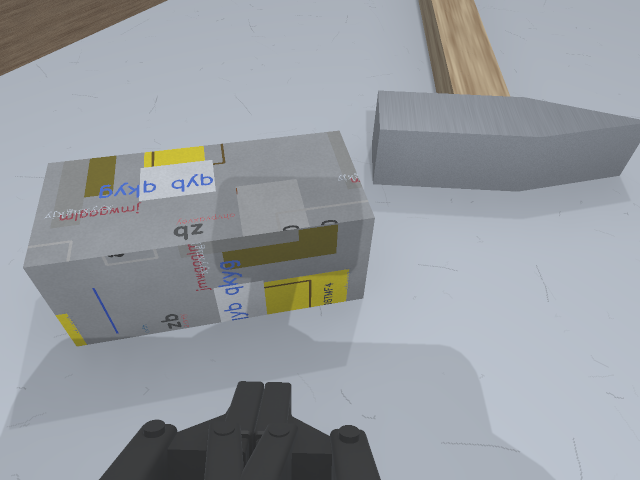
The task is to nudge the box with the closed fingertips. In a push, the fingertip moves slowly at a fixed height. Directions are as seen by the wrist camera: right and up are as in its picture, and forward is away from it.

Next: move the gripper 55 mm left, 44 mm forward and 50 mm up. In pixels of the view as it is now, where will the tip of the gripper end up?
(122, 221)

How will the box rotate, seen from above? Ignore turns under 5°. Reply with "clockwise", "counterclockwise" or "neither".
clockwise
